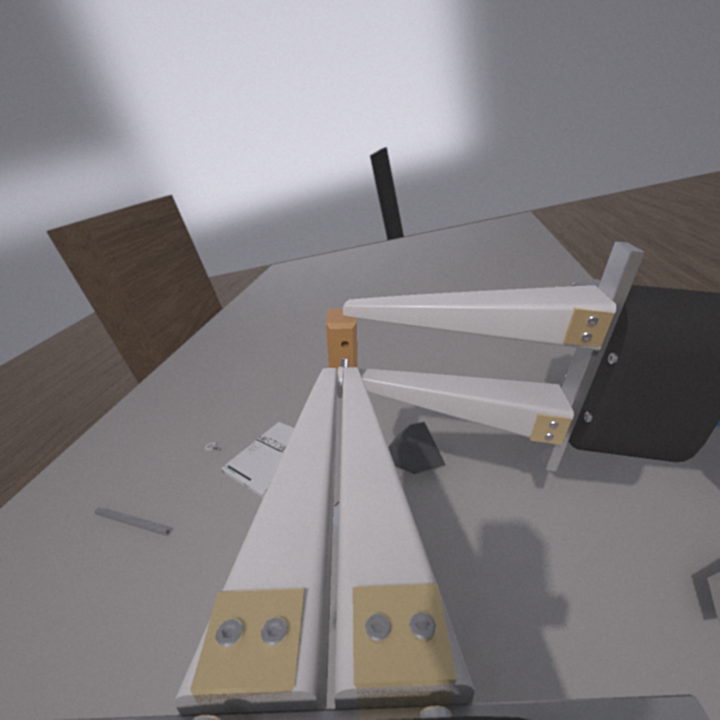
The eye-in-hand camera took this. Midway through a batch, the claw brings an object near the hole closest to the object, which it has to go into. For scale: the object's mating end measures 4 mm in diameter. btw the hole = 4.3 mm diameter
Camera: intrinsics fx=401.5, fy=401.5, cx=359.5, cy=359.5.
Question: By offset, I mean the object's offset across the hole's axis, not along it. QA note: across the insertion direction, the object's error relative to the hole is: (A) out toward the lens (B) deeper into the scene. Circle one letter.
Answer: B
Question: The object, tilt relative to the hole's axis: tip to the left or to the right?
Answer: Right
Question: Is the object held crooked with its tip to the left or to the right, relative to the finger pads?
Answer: Right
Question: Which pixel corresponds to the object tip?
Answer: [344, 361]
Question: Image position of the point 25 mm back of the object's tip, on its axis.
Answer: [340, 389]
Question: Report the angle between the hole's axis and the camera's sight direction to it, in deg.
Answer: 27°
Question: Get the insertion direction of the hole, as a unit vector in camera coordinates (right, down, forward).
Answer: [-0.01, -0.49, 0.87]
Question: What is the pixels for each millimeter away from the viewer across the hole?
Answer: 1.7
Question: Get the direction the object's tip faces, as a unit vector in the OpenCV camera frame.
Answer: [0.05, -0.50, 0.87]
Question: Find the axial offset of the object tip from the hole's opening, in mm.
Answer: 10 mm
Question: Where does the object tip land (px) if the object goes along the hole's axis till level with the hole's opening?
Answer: [345, 351]
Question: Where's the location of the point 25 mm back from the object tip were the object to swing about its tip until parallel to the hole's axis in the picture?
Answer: [343, 389]
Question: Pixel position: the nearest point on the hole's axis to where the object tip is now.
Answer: [344, 354]
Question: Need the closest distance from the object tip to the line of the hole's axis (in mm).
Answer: 4 mm
